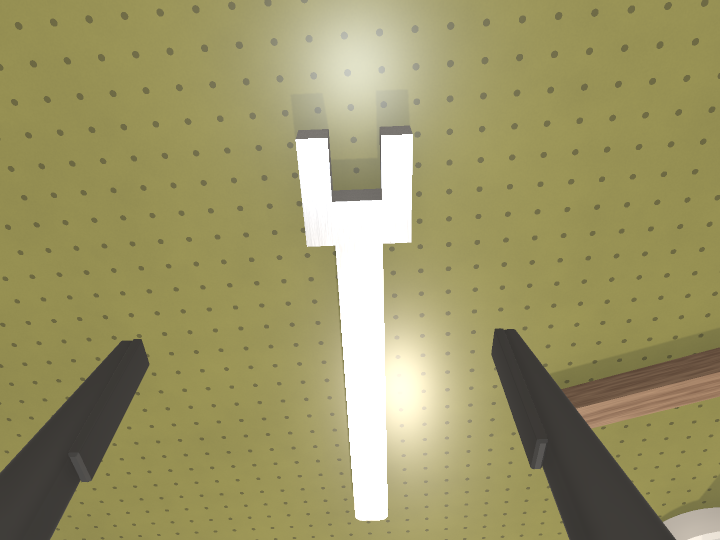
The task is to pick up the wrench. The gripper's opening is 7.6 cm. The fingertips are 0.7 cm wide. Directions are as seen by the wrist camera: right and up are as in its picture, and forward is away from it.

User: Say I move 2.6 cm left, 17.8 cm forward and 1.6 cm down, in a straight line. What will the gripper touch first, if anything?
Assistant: The wrench
